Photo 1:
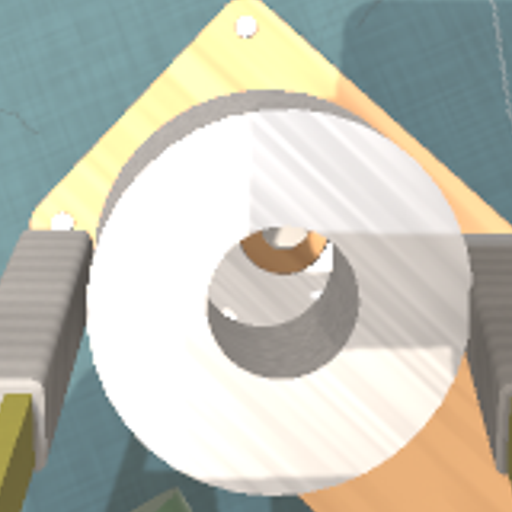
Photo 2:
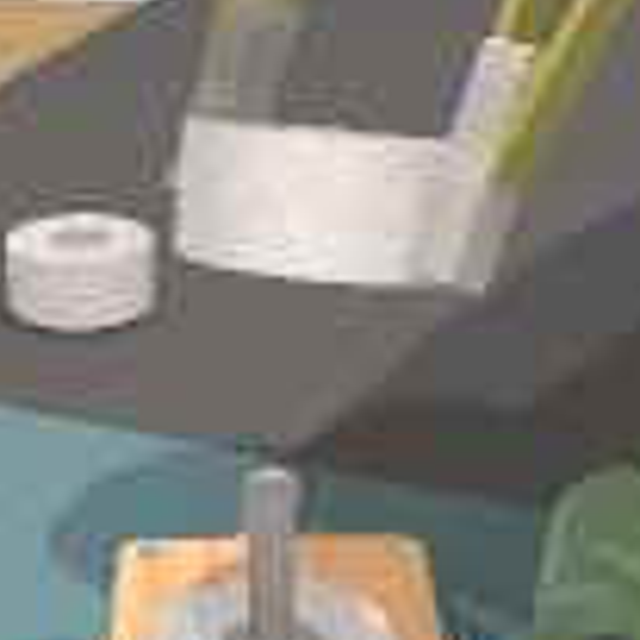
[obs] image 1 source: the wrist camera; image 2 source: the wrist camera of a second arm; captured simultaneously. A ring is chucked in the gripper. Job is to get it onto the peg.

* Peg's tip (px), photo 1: [285, 219]
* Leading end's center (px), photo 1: [265, 259]
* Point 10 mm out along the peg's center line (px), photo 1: [286, 217]
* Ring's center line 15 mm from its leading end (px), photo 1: [279, 294]
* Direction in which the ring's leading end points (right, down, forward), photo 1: [-0.12, -0.02, 0.99]
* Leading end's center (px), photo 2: [312, 264]
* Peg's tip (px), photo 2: [271, 479]
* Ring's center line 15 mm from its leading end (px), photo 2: [323, 156]
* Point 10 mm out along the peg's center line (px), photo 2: [271, 418]
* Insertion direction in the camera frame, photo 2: [0.01, 0.90, 0.44]
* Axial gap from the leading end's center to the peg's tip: 33.0 mm
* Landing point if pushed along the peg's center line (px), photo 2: [310, 473]
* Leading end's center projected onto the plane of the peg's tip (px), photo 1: [266, 259]
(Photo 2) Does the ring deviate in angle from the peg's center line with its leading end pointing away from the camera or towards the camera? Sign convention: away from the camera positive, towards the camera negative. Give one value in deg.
-14.3
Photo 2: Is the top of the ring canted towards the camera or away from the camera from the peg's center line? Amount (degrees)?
Away, 14.3°
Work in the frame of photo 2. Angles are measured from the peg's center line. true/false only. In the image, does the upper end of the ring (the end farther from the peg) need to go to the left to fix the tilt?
true
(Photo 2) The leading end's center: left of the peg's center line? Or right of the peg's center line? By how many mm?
Right, 5.8 mm
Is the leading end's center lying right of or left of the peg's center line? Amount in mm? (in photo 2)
Right, 5.8 mm
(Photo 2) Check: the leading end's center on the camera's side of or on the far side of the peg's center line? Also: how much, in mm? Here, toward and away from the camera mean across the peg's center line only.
Far side, 2.0 mm
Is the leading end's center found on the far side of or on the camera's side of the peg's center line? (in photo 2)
Far side
